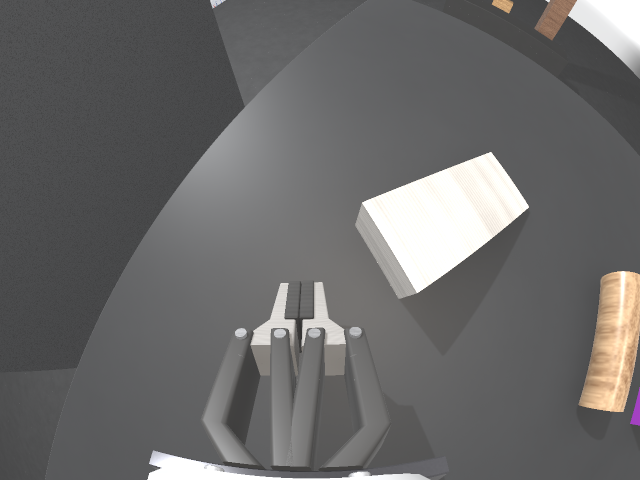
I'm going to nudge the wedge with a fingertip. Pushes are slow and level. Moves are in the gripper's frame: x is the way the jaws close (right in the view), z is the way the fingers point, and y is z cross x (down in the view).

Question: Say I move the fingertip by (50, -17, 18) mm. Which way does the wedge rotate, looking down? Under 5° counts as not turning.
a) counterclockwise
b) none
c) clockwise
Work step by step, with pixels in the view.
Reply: The push goes from (302, 299) to (398, 246).
In the view, it goes mostly right.
The center of mass is at (442, 220).
The push's line passes through the center of mass.
Pushing right, through the center of mass, slides it with almost no turn.
Answer: b

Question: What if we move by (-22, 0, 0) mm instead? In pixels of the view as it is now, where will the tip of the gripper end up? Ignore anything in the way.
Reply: (258, 299)

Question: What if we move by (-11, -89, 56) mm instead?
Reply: (278, 101)
